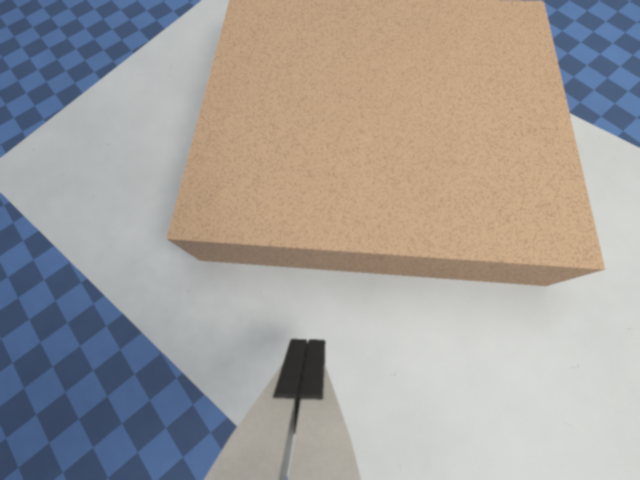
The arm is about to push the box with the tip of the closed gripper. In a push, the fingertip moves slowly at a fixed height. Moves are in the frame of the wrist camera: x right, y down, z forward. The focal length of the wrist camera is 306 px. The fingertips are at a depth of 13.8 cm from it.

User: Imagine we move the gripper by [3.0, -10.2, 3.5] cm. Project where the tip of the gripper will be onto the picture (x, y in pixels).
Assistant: [362, 150]

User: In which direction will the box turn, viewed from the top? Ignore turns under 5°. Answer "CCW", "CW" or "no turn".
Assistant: no turn

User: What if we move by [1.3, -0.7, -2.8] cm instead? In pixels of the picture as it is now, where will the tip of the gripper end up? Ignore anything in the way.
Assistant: [340, 363]

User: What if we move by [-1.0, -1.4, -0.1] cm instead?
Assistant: [284, 322]

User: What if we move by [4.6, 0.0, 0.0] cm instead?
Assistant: [409, 353]

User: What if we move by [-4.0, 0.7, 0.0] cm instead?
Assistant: [220, 368]

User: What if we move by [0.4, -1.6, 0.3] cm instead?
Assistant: [317, 316]

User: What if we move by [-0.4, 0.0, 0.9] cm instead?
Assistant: [299, 346]

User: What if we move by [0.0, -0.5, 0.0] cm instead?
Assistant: [307, 341]
